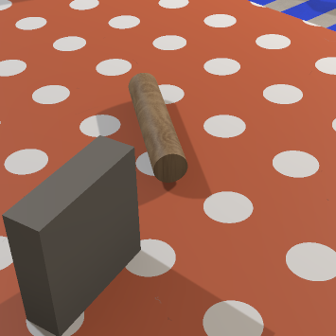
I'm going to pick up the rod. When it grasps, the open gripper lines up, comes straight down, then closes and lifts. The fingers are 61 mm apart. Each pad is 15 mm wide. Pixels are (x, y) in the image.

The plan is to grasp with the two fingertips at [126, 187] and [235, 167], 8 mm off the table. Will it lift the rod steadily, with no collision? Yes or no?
No
